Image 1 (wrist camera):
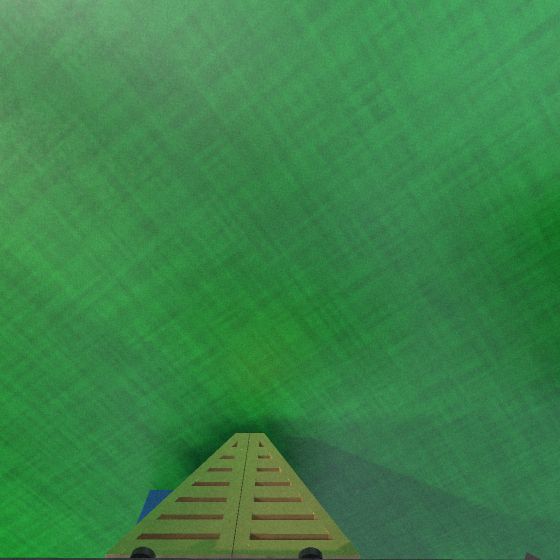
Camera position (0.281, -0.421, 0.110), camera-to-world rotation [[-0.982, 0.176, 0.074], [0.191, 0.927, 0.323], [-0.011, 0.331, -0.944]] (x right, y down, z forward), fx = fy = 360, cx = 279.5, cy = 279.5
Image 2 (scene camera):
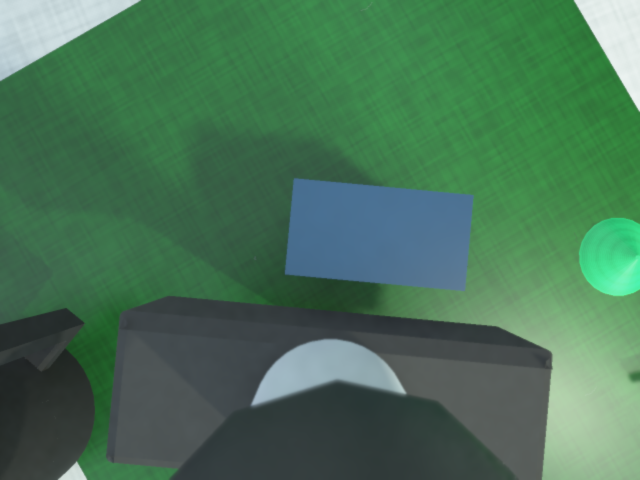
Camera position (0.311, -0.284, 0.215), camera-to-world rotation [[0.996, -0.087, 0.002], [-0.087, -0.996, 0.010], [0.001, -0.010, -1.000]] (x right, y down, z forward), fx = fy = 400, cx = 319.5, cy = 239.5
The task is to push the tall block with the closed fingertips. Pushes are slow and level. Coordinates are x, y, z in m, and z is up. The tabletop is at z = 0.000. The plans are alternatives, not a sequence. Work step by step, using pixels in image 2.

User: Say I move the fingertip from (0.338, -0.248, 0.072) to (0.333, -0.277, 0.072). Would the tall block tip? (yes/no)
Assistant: Center of mass: (366, 236)
Path: (385, 137) to (377, 219)
The push is 0.072 m up, and the edge of the base is 0.016 m past the center of mass.
Tipping takes table friction over about 0.2, and most tables have more.
Answer: yes

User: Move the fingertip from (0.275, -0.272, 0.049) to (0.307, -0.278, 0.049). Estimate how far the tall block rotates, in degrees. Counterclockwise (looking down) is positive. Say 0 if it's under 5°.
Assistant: Center of mass: (366, 236)
Path: (229, 223) to (308, 230)
The line of the push goes through the center of mass.
That leaves almost no lever to turn it.
Answer: 0

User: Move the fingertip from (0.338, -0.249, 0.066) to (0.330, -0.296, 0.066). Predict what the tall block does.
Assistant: Center of mass: (366, 236)
Path: (383, 143) to (372, 271)
The push is 0.066 m up, and the edge of the base is 0.016 m past the center of mass.
Tipping takes table friction over about 0.2, and most tables have more.
Answer: It starts to tip over.

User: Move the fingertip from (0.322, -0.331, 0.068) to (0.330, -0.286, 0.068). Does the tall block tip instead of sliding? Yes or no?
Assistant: Center of mass: (366, 236)
Path: (361, 368) to (372, 246)
The push is 0.068 m up, and the edge of the base is 0.016 m past the center of mass.
Tipping takes table friction over about 0.2, and most tables have more.
Answer: Yes
